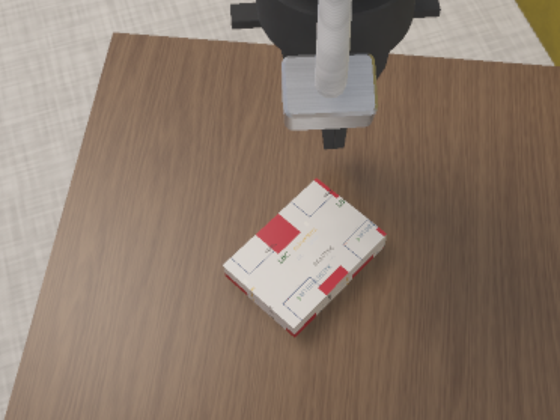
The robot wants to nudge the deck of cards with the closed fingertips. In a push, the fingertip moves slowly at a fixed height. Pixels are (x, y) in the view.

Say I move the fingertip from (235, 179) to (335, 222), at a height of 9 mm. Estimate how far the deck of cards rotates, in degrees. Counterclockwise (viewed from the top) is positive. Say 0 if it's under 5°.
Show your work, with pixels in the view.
In the view, it goes mostly right.
The center of mass is at (306, 255).
The push's line passes above the center of mass.
Pushing right, above the center of mass, turns it clockwise.
Answer: -37
